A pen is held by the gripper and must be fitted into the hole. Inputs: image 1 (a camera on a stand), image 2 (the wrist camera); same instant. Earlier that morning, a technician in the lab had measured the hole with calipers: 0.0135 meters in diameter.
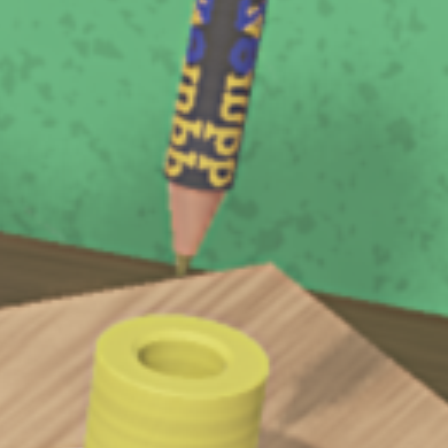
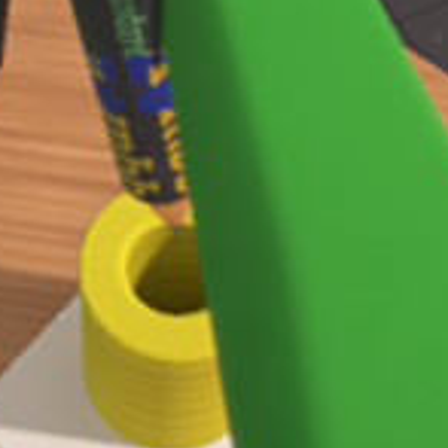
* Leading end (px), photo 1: (181, 274)
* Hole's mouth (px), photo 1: (182, 353)
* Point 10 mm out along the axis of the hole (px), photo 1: (190, 294)
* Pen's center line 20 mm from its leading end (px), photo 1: (204, 147)
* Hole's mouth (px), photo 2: (176, 264)
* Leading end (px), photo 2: (177, 230)
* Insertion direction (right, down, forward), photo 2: [0.00, 0.69, 0.73]
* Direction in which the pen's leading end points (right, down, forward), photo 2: [0.15, 0.69, 0.71]
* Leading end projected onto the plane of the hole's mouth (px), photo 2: (174, 278)
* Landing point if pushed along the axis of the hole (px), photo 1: (170, 350)
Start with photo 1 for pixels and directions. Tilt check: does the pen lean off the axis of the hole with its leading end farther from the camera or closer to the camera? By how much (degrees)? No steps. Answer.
8° closer
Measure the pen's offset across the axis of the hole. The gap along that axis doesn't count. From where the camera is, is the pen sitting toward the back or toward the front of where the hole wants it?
back
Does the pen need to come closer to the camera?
Yes.
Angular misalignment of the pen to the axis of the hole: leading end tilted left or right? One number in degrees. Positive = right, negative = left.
-3
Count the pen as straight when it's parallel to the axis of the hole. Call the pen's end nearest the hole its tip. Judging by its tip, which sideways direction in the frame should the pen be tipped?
Right
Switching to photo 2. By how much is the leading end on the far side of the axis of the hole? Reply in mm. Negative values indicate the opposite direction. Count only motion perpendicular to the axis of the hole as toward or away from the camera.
-2
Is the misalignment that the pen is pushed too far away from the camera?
No
